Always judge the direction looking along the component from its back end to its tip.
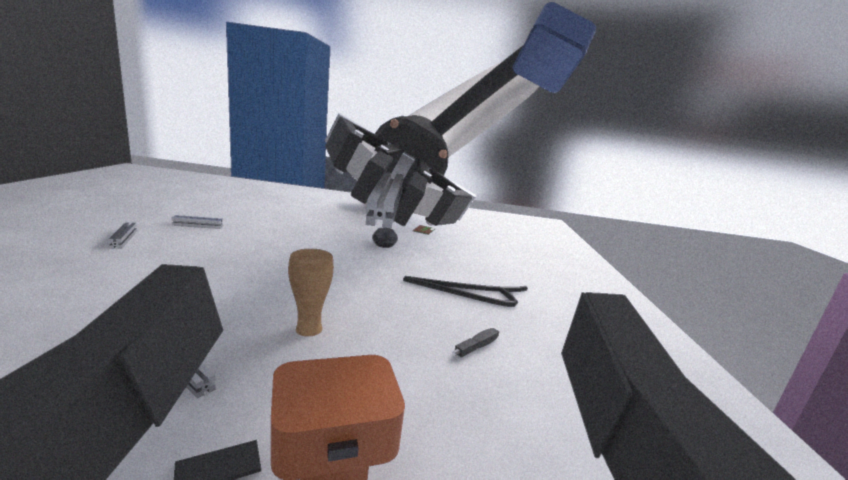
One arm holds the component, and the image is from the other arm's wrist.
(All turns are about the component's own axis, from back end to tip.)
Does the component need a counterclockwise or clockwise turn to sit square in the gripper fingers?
Counterclockwise
